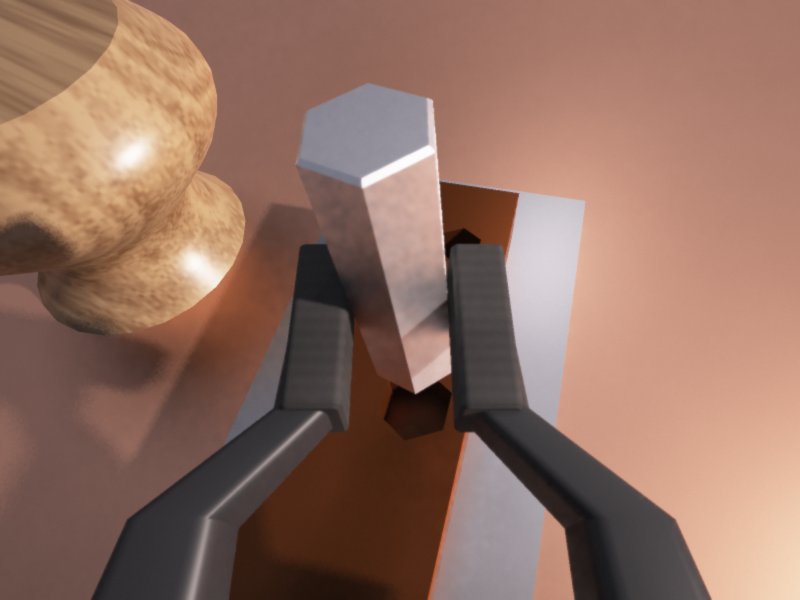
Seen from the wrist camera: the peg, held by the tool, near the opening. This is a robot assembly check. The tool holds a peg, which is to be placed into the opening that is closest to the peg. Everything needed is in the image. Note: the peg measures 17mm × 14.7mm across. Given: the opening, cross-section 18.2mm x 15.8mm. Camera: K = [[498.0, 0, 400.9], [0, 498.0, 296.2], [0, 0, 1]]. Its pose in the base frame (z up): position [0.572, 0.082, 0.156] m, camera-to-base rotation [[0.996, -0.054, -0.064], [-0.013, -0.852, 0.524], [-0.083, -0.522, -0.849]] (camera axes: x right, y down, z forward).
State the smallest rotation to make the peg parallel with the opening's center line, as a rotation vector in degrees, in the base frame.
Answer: [1, 2, 0]
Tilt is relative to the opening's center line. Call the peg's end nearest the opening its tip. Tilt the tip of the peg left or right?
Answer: Left
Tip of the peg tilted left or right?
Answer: Right
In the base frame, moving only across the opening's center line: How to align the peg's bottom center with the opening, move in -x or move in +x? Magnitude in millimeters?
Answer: -x, 1.4 mm
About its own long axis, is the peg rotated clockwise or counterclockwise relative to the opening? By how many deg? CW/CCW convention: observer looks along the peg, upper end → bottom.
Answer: Counterclockwise, 16°
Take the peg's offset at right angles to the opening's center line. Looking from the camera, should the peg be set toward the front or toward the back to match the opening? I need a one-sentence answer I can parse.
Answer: It should be set toward the front.
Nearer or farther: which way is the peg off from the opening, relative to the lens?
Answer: Farther
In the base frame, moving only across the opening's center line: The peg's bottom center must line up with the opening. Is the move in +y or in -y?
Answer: -y
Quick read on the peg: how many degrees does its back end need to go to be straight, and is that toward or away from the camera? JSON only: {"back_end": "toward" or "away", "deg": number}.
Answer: {"back_end": "toward", "deg": 2}
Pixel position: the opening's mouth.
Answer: (415, 403)
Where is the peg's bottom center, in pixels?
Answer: (415, 354)
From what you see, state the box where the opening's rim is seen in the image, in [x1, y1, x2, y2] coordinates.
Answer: [379, 369, 451, 439]
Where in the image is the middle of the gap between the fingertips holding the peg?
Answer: (401, 264)
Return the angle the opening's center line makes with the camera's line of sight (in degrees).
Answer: 20°
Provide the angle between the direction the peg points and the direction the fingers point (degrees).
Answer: 92°
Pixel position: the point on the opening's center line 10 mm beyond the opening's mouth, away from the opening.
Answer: (412, 387)
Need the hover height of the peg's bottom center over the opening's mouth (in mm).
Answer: 22.3 mm
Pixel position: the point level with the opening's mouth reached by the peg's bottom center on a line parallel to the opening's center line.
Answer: (420, 394)
